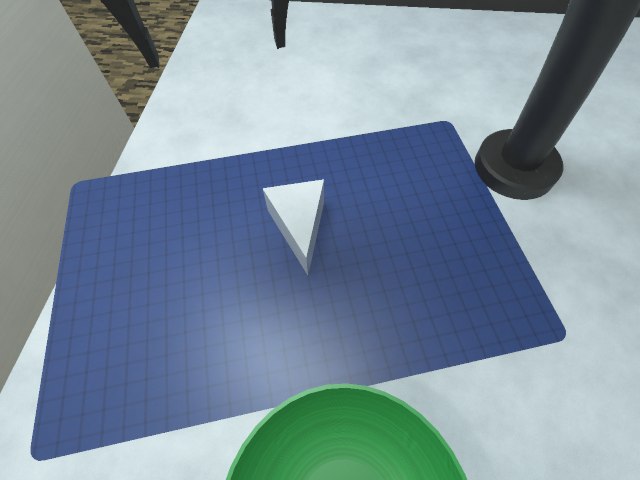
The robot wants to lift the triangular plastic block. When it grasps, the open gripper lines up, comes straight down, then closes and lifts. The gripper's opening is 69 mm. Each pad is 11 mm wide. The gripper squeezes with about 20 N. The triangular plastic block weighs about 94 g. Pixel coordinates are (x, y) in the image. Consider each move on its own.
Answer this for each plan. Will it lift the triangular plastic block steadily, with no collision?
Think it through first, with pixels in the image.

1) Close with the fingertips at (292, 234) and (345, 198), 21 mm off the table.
Way in: a finger hits the triangular plastic block at (293, 228).
Answer: No

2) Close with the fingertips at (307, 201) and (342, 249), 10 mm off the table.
Way in: a finger hits the triangular plastic block at (301, 186).
Answer: No

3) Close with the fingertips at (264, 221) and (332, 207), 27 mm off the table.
Way in: clear.
The fingers overlap it by 12 mm from their tips.
Width at the pads: 44 mm
Once gripped, the pads press on it about 20° from head-on.
Weight: about 94 g
Center of mass: (298, 217), 1 mm horizontally from the middle of where it's gripped
The pads can hold that.
Answer: Yes

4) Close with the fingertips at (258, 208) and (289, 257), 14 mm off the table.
Way in: clear.
Between the pads: nothing. They close 3 mm to the side of it.
Answer: No

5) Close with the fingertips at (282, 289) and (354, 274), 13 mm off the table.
Way in: clear.
Between the pads: nothing. They close 9 mm to the side of it.
Answer: No
